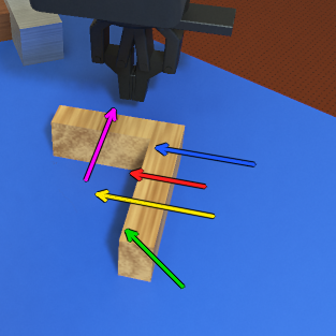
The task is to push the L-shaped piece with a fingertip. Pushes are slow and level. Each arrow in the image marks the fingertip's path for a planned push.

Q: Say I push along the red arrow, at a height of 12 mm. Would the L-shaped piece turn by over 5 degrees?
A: No
